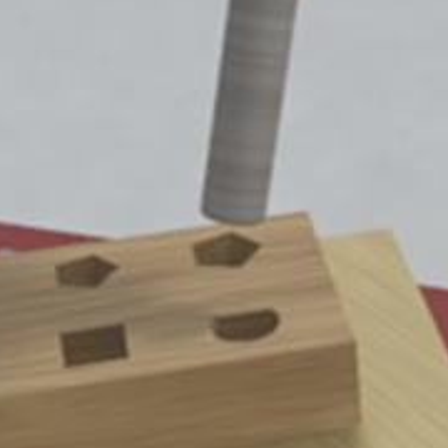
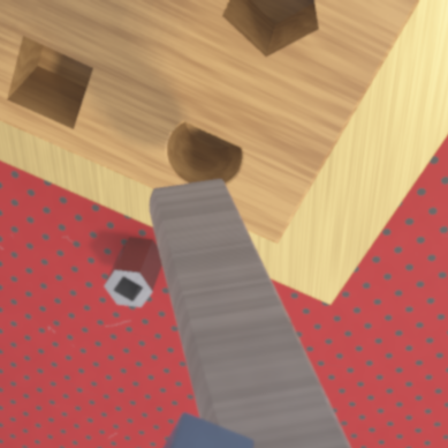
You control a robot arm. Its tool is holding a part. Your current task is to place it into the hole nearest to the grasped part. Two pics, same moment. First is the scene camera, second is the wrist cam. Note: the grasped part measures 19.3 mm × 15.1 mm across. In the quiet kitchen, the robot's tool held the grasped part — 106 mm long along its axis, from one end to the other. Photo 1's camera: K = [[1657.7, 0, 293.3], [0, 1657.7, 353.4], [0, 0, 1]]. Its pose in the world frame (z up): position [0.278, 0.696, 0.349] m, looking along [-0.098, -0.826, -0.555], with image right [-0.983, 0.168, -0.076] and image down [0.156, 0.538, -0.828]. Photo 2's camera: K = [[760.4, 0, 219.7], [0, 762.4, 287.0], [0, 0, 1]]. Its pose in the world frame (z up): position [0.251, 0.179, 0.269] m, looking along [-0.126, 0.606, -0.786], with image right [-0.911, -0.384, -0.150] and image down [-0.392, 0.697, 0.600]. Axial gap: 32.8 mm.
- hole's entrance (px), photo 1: (244, 322)
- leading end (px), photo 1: (232, 218)
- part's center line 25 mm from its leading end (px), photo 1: (244, 133)
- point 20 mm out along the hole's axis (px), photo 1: (238, 264)
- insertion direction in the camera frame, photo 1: [0.08, 0.83, 0.56]
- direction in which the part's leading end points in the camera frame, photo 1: [-0.15, 0.94, 0.31]
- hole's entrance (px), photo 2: (204, 154)
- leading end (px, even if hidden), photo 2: (189, 203)
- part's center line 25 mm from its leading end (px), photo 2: (207, 253)
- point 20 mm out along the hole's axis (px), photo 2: (190, 191)
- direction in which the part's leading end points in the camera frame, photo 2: [-0.18, -0.51, 0.84]
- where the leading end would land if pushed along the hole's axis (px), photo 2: (211, 140)
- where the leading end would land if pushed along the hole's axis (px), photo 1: (242, 313)
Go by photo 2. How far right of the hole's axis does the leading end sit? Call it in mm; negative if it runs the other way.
0.6
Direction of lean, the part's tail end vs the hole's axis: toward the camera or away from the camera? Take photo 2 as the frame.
toward
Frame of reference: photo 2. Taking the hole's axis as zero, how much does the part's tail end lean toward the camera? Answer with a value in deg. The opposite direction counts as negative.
12
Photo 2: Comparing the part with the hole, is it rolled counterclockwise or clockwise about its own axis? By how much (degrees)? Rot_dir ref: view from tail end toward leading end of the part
counterclockwise, 27 degrees
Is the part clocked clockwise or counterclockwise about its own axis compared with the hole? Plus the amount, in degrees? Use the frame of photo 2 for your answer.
counterclockwise, 27 degrees
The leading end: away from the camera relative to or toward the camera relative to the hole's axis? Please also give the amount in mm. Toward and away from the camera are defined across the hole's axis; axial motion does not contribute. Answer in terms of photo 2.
toward, 4.8 mm
